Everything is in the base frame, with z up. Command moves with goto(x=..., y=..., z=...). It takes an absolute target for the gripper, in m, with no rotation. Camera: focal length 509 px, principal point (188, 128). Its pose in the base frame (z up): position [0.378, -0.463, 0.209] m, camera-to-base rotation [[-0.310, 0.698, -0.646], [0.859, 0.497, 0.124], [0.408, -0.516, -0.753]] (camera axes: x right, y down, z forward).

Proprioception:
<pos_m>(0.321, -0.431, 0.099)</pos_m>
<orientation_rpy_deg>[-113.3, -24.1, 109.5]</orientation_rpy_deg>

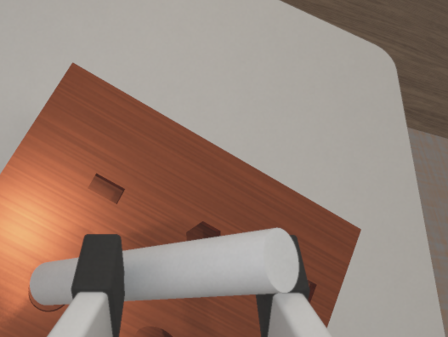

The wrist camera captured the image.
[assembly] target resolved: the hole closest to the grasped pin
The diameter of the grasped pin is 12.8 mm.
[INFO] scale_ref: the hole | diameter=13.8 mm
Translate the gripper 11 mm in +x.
goto(x=0.332, y=-0.431, z=0.099)
